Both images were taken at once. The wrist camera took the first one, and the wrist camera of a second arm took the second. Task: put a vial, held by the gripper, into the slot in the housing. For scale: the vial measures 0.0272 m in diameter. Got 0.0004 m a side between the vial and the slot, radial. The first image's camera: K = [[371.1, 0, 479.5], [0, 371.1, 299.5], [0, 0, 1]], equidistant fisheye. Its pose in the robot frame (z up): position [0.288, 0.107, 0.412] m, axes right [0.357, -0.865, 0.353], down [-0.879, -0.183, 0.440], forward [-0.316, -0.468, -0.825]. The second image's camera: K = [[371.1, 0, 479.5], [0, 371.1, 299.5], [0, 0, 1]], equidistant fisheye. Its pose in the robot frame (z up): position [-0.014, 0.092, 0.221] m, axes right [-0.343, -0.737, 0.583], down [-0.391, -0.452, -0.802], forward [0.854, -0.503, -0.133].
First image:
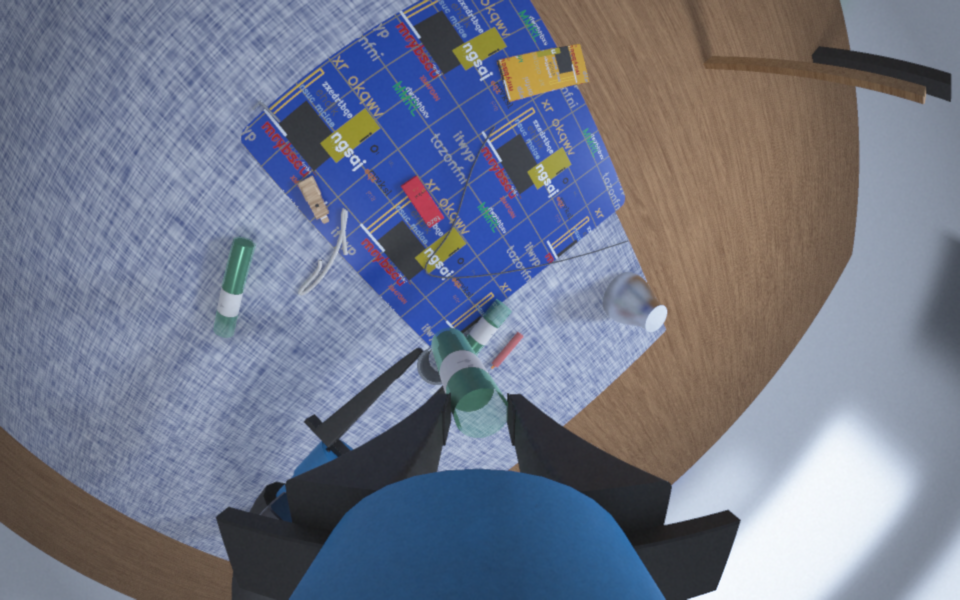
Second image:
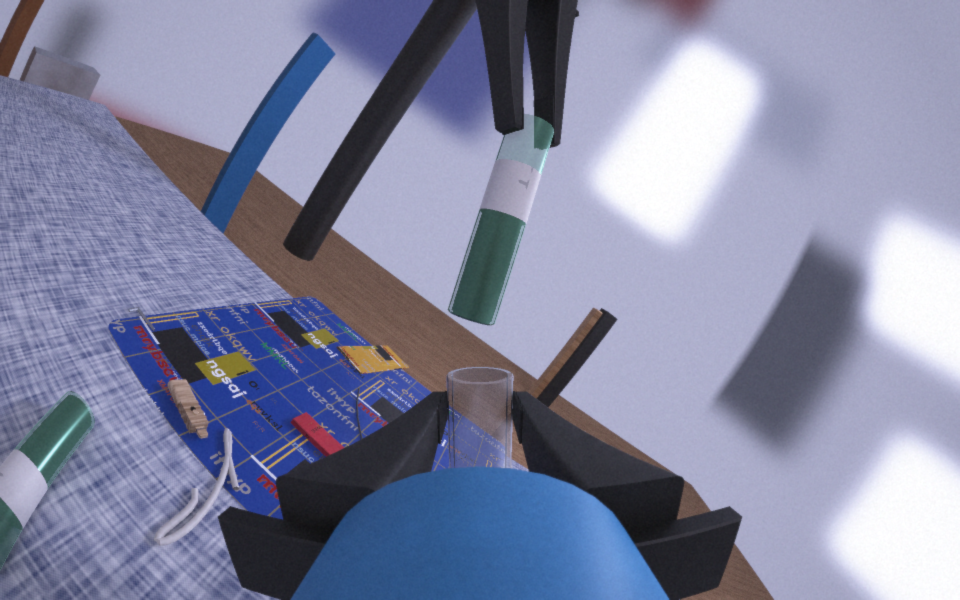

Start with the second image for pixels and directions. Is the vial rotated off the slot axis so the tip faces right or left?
left

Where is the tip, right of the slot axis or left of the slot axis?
left

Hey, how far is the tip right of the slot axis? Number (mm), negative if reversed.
-5

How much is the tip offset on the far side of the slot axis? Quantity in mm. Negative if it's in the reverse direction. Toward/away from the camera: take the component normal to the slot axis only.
24

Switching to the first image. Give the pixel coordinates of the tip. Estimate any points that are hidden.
(448, 344)

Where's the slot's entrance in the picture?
(436, 366)

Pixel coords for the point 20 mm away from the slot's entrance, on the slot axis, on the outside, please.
(432, 369)

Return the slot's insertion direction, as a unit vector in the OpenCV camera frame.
[0.01, 0.04, 1.00]

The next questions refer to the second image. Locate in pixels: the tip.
(470, 318)

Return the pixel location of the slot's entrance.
(479, 374)

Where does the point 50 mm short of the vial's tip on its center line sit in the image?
(497, 232)

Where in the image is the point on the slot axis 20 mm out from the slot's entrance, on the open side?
(479, 334)

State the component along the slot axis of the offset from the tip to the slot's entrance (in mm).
26 mm

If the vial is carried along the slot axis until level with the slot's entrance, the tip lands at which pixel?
(470, 363)

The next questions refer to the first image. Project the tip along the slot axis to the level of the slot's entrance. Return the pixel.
(451, 341)

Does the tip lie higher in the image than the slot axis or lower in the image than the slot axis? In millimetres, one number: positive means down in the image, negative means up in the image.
-21
